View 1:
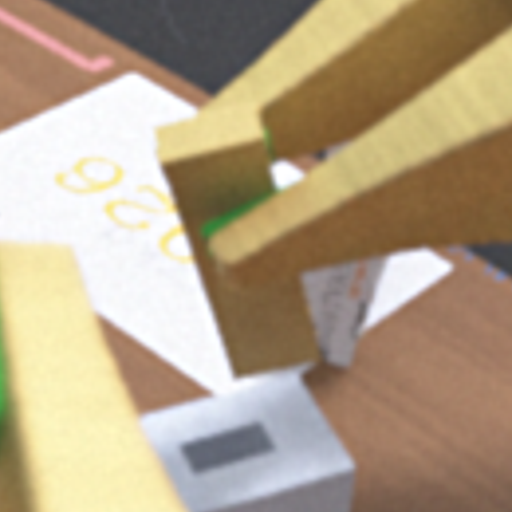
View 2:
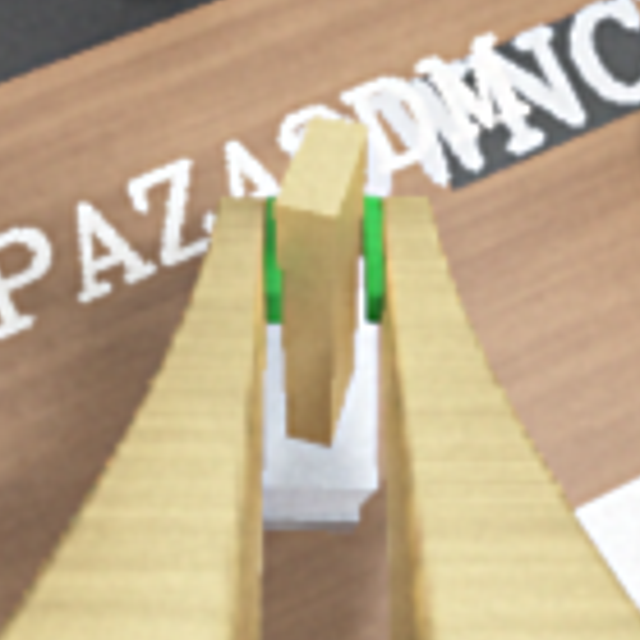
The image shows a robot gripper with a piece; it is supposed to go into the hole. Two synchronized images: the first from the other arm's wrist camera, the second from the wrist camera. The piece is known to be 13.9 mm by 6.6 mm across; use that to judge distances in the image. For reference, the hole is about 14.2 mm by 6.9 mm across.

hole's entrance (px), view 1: (227, 447)
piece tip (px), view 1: (274, 353)
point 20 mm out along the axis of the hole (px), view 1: (232, 353)
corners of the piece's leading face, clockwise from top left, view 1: (226, 346), (314, 325), (322, 361), (232, 381)
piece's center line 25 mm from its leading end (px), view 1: (244, 253)
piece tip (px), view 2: (322, 402)
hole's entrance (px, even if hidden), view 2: (309, 384)
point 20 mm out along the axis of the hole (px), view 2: (322, 350)
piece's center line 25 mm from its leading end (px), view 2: (322, 304)
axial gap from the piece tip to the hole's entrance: 17.3 mm
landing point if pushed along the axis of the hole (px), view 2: (310, 426)
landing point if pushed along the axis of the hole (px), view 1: (268, 434)
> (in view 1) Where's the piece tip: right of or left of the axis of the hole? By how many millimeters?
6.3 mm right
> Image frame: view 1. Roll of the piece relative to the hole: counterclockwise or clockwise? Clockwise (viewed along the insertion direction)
clockwise
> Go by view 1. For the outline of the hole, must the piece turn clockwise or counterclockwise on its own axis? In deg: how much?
16° counterclockwise
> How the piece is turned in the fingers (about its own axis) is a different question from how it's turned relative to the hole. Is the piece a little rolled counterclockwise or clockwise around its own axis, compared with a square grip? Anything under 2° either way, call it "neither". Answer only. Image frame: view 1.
clockwise
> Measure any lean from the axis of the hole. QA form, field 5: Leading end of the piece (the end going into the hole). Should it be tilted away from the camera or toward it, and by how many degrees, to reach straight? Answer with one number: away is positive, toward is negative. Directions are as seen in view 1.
-13°
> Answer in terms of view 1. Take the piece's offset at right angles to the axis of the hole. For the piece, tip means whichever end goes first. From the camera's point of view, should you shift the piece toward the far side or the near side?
The near side
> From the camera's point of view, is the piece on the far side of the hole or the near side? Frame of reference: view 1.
The far side
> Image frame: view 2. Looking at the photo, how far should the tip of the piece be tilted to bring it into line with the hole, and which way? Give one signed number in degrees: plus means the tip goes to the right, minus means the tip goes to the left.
-6°
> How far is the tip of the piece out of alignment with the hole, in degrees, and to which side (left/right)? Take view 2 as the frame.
6 degrees, right
